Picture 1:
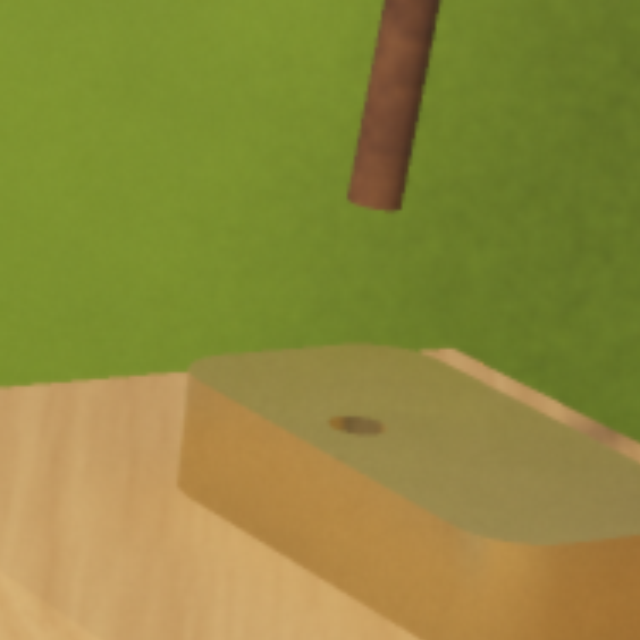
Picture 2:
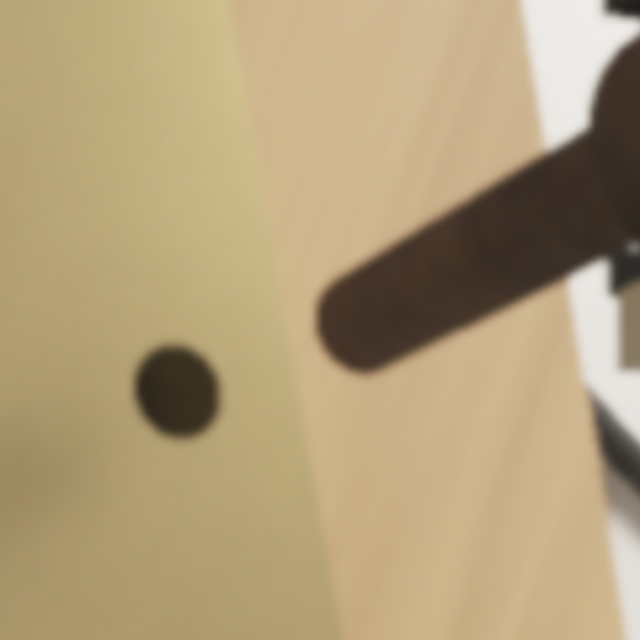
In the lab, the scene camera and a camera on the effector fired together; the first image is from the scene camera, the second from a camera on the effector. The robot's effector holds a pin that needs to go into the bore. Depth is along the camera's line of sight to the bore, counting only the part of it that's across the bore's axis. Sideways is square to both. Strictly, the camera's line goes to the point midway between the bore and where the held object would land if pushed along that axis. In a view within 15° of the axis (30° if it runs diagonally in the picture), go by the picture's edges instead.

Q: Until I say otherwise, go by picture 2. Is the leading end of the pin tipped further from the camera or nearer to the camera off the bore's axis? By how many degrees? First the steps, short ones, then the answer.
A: If it were straight, the pin would be seen about 30° from end-on
It's seen about 26° from end-on
Its back end leans 30 - 26 = 4° nearer to the camera, so its leading end points further from the camera
Answer: further, 4°

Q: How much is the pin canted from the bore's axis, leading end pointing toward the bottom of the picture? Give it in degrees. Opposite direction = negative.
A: 2

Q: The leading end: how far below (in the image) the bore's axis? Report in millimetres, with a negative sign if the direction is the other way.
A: 1.1

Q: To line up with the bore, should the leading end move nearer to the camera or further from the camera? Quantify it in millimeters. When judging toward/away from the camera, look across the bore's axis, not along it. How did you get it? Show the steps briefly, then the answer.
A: Picture 2: leading end at [360, 323], bore at [178, 391]
Picture 1: leading end at [374, 203], bore at [357, 425]
Let g be the gap along the axis, d the offset away from picture 2's camera, and s the offset downward in picture 2
s ≈ 1.1 mm
In picture 2 it looks 16.3 mm out along the axis: 0.43 g + 0.9 d = 16.3
In picture 1 it looks 34.5 mm out along the axis: 0.95 g - 0.23 d + 0.18 s = 34.5
Solving: g = 36.3 mm, d = 0.8 mm
Answer: nearer, 0.8 mm

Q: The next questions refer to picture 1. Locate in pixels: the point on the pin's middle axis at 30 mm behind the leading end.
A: [409, 16]

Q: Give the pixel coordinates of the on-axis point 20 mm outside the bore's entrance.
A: [371, 303]

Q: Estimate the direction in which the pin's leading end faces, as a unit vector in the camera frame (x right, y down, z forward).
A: [-0.17, 0.97, 0.16]

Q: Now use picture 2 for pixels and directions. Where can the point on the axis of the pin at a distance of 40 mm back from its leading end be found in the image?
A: [583, 202]

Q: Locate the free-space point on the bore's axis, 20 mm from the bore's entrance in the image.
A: [266, 351]

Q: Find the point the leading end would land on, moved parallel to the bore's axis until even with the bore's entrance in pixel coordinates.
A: [189, 399]

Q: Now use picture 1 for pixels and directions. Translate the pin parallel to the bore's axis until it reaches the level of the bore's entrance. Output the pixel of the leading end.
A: [349, 424]
